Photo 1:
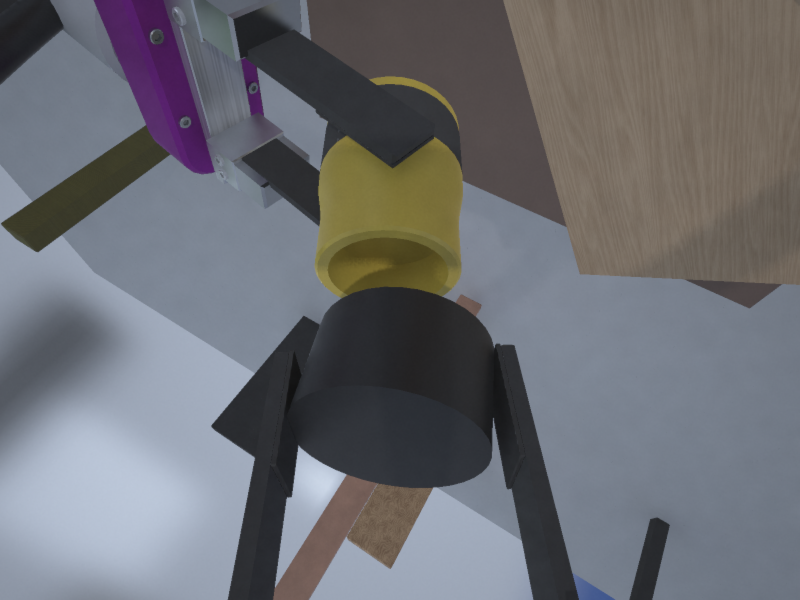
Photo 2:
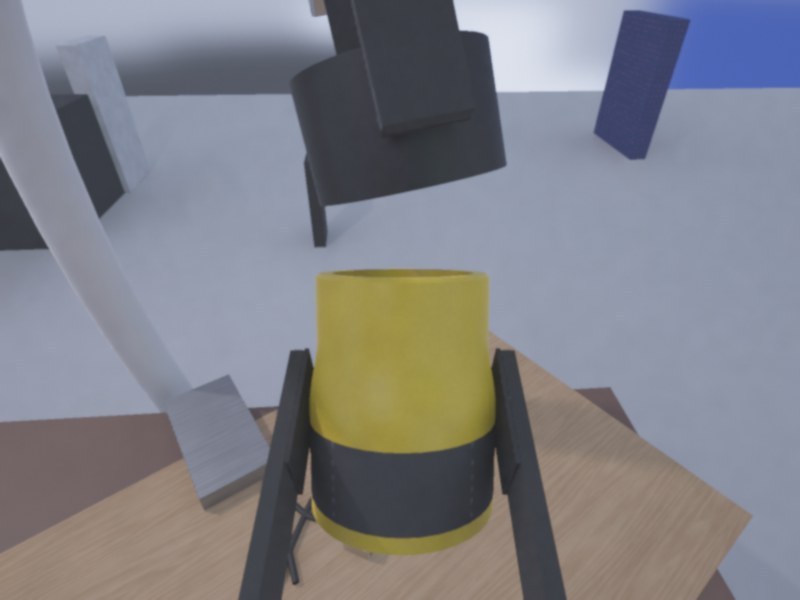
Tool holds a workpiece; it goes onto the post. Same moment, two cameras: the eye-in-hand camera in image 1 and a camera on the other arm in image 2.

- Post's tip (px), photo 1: [388, 274]
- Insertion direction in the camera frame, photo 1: [0.01, -0.86, 0.51]

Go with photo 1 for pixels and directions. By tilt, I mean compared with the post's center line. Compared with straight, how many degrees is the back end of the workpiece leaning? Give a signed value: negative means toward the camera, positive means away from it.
-13°
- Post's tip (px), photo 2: [402, 272]
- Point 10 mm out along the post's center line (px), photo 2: [402, 232]

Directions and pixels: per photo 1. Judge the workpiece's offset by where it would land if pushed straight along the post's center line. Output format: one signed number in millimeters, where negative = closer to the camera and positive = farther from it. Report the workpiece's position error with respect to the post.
3.1

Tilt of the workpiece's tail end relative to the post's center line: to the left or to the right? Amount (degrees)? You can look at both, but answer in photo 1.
Left, 8 degrees

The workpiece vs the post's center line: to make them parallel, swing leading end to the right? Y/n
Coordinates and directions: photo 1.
No
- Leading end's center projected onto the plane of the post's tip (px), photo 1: [406, 281]
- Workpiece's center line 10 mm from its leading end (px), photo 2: [404, 145]
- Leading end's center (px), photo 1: [405, 348]
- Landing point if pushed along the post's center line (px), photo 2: [412, 271]

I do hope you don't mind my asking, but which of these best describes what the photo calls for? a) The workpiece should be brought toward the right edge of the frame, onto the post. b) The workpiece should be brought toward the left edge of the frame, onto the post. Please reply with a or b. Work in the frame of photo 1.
b
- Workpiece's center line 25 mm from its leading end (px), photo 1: [390, 430]
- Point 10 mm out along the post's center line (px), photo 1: [387, 304]
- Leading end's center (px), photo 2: [412, 185]

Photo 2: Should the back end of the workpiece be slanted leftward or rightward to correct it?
It should be slanted rightward.

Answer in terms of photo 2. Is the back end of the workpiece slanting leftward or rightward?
It slants leftward.
